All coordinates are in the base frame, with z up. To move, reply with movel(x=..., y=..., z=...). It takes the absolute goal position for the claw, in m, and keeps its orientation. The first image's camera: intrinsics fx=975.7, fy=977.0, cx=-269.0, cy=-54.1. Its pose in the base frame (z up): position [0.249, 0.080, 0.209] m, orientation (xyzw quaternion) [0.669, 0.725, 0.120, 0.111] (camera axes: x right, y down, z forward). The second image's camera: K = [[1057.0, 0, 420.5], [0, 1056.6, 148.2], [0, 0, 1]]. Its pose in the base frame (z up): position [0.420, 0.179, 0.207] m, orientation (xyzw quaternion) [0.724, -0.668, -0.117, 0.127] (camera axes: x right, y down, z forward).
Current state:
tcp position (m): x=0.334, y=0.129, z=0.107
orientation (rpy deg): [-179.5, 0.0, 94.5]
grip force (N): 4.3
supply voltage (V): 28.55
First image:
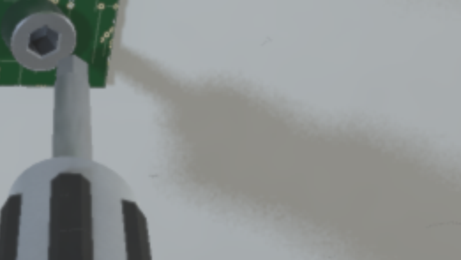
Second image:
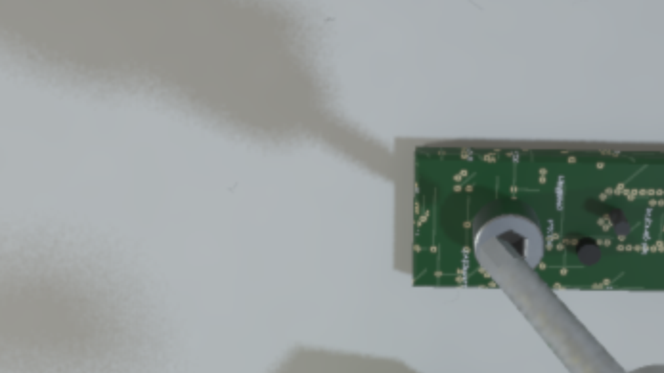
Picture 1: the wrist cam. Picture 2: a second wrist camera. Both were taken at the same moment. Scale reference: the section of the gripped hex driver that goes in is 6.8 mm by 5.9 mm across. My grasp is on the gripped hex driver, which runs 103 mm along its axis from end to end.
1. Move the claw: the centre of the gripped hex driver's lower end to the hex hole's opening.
movel(x=0.332, y=0.125, z=0.100)
